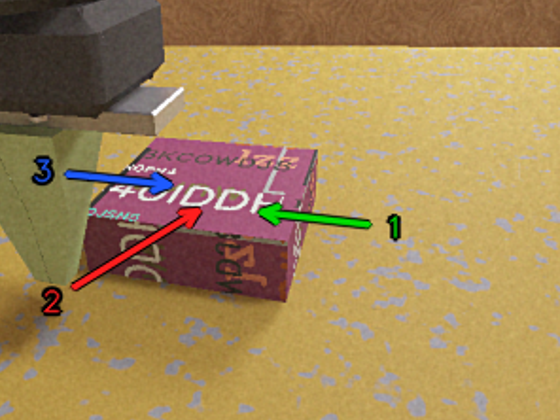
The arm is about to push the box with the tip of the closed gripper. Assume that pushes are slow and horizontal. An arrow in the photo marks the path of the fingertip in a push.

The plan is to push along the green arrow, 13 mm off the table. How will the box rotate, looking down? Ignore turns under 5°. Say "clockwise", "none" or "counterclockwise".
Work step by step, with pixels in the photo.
The push goes from [368, 224] to [262, 212].
In the photo, it goes mostly left.
The center of mass is at [210, 206].
The push's line passes through the center of mass.
Pushing left, through the center of mass, slides it with almost no turn.
Answer: none
